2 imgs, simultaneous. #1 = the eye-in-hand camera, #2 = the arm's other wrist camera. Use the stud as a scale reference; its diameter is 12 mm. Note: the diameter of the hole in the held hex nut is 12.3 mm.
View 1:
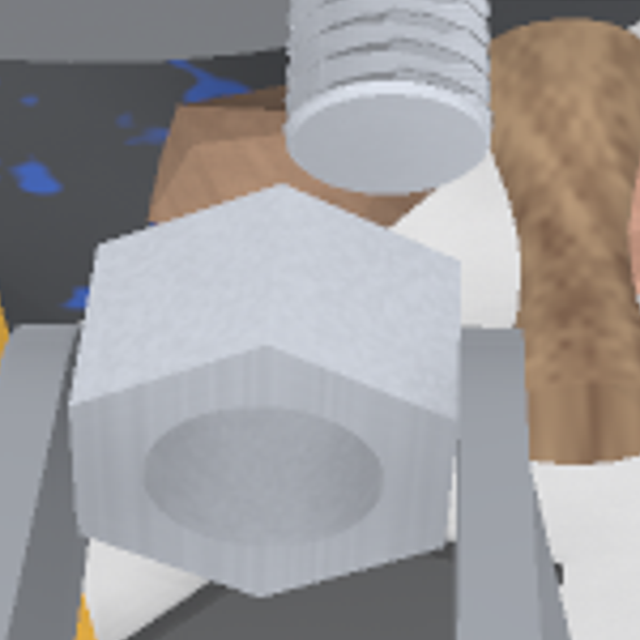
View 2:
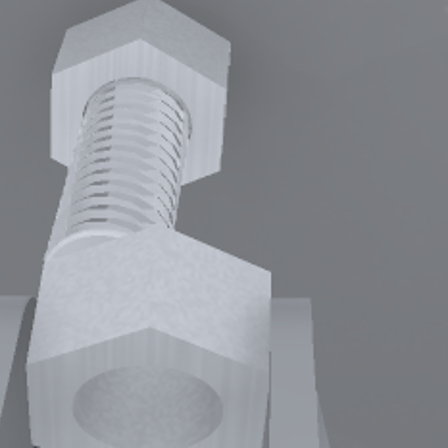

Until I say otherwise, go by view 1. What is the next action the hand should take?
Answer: Tilt the held hex nut's back end 2° to the right and 11° further from the camera, pivoting on its leading end. Move the held hex nut 0.59 cm to the right and 0.46 cm nearer to the camera. Then guide it straight on.
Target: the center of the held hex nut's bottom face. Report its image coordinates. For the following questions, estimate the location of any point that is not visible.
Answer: (278,313)
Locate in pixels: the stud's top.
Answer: (389,146)
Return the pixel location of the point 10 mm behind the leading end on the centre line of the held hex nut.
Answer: (263,475)
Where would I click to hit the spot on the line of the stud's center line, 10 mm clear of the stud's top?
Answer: (388,312)
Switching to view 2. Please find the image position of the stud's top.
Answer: (103,281)
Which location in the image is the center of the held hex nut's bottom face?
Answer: (157,305)
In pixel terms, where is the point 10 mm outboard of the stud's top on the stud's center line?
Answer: (86,359)
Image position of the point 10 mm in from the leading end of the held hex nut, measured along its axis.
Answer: (148,408)
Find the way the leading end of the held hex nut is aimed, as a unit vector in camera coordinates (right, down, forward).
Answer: [-0.01, -0.61, 0.80]
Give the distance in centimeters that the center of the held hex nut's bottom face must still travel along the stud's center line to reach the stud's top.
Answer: 0.78 cm
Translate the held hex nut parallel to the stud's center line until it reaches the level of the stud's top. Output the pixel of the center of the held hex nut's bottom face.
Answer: (166,246)
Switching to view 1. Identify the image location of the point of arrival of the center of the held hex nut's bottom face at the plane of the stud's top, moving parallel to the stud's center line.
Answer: (283,187)
